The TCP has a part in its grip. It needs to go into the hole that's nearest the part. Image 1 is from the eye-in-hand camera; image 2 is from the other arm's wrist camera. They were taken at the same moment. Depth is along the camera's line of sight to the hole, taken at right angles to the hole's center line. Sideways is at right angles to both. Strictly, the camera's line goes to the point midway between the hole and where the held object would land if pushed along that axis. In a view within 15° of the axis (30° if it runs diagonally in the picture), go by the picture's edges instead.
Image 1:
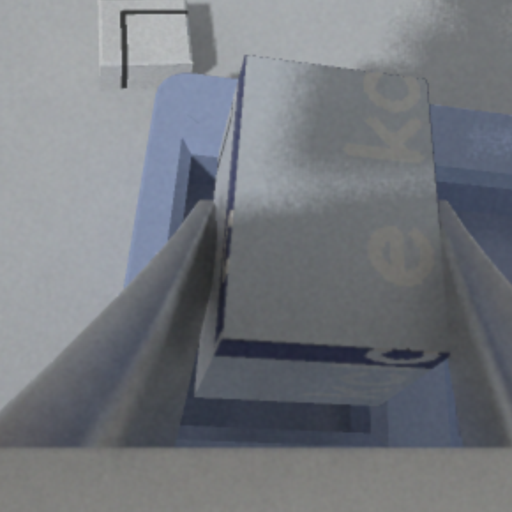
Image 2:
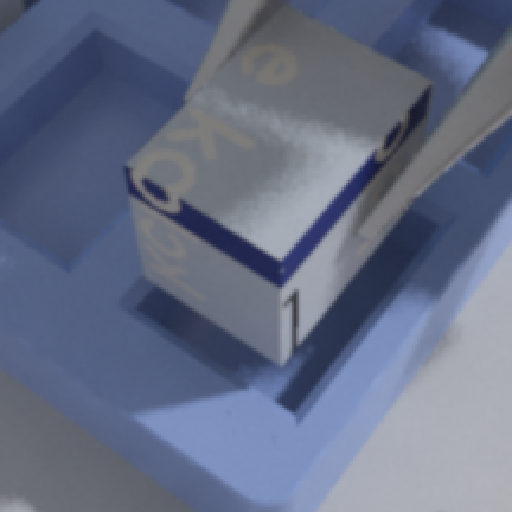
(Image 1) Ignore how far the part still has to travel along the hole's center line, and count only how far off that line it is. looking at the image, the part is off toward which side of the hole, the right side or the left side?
the right side
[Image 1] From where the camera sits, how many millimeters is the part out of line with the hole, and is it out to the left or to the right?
1 mm, to the right
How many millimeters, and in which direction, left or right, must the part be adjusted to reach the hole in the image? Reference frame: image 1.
1 mm, left
